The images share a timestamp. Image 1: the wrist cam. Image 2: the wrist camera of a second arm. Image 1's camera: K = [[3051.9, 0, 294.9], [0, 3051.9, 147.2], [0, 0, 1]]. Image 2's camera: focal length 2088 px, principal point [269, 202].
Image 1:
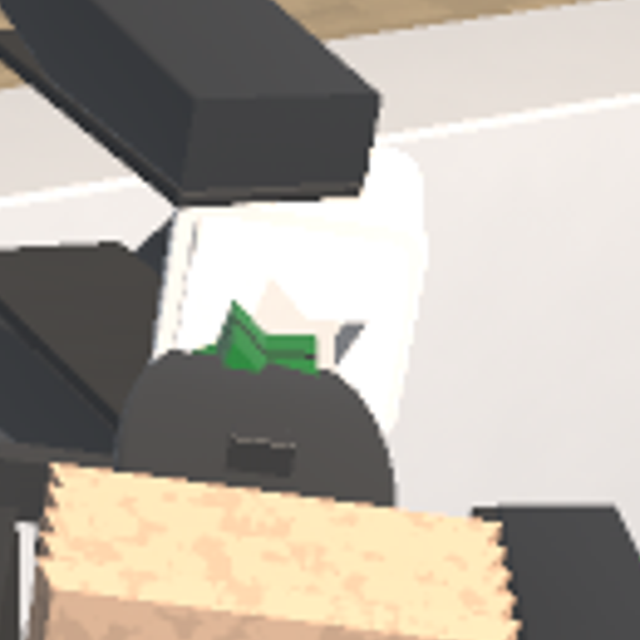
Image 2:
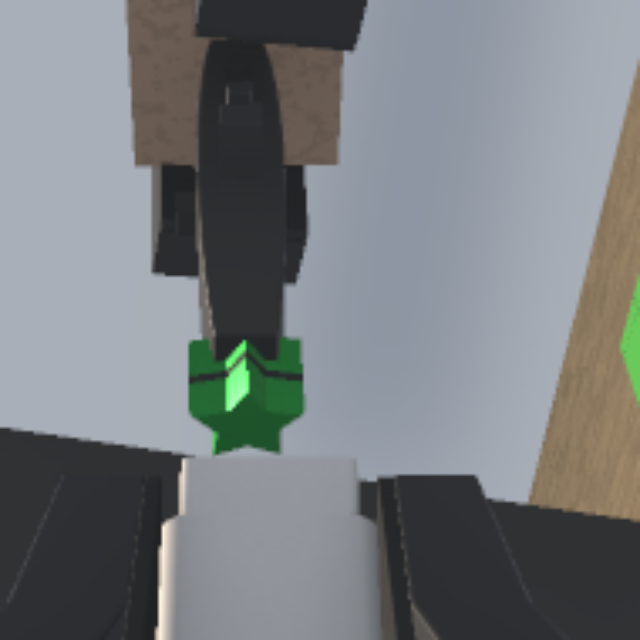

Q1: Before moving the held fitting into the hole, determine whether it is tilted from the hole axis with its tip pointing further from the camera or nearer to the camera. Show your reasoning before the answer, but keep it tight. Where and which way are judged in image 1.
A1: Tip at [246, 367]
30 mm back along its center line: [247, 551]
If it were straight, that would be at [234, 563]
The difference has a component of 13.0 px nearer to the camera
At about 14.47 px/mm, that's 13.0 / 14.47 = 0.9 mm
Its rear end leans asin(0.9 / 30) = 2° that way, so its tip points further from the camera
=> further
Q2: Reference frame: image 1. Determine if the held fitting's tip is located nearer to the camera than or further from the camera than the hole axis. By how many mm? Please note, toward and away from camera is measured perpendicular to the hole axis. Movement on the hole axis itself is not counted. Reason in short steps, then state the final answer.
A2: Image 1: tip at [246, 367], hole at [284, 361]
Image 2: tip at [247, 427], hole at [269, 507]
Let g be the gap along the axis, d the offset away from image 1's camera, and s the offset to the right in image 1
s ≈ -2.7 mm
In image 1 it looks 0.5 mm out along the axis: 0.4 g + 0.92 d + 0.01 s = 0.5
In image 2 it looks 7.3 mm out along the axis: 0.83 g - 0.06 d - 0.55 s = 7.3
Solving: g = 6.8 mm, d = -2.4 mm
=> 2.4 mm nearer
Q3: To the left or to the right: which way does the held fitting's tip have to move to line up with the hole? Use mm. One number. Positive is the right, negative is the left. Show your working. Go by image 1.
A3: Tip at [246, 367], hole at [284, 361]
Gap along the axis ≈ 6.8 mm
Pushed straight in, it lands at [249, 329]
Its miss has a component of 36.6 px to the left
Scale that way ≈ 13.62 px/mm
Offset = 36.6 / 13.62 = 2.7 mm
=> 2.7
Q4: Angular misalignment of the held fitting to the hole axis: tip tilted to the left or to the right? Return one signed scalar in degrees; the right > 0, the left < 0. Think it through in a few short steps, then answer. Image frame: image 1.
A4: Tip at [246, 367]
30 mm back along its center line: [247, 551]
If it were straight, that would be at [234, 563]
The difference has a component of 12.1 px to the right
At about 16.16 px/mm, that's 12.1 / 16.16 = 0.7 mm
Its rear end leans asin(0.7 / 30) = 1° that way, so its tip points to the left
=> -1
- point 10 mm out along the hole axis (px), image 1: [282, 418]
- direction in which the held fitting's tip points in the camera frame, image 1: [-0.02, -0.31, 0.95]
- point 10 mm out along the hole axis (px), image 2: [269, 417]
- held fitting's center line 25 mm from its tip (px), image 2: [240, 226]
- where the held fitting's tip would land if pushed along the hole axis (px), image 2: [246, 488]
